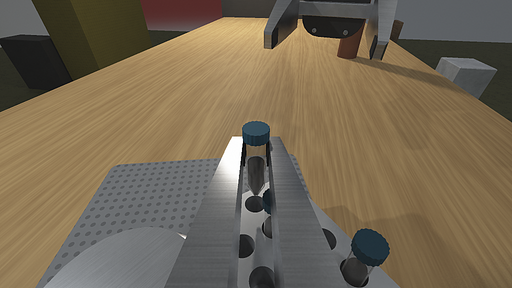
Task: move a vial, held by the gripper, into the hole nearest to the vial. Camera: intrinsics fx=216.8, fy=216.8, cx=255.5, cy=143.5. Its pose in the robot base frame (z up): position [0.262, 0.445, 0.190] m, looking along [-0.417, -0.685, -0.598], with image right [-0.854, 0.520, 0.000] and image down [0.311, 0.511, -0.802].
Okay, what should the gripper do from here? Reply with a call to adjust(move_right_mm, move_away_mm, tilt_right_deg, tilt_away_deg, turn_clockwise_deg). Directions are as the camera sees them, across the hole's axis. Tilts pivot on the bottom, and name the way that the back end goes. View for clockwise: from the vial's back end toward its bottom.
adjust(-0.6, -0.2, 0, 0, 0)

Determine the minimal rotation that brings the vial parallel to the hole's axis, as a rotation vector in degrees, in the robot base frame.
[0, 0, 0]

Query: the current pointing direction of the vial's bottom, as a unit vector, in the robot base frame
[0.00, 0.00, -1.00]

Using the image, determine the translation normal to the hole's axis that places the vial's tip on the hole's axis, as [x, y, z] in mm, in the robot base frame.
[0.6, -0.1, 0.0]

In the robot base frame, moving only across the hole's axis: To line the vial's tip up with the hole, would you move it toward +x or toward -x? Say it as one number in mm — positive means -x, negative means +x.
-0.6

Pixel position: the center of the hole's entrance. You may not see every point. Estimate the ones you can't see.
[255, 203]

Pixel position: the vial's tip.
[256, 194]

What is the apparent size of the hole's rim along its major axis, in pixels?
21 px

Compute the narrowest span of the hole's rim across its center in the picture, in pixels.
17 px

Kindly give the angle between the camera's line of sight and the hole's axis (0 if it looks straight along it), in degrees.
38°

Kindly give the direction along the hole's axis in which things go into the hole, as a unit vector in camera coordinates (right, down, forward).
[0.00, 0.80, 0.60]

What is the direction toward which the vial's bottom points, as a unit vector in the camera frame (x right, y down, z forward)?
[0.00, 0.80, 0.60]

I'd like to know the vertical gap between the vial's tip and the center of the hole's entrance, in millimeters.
10.1 mm

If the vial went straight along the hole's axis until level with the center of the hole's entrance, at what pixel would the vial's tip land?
[256, 203]
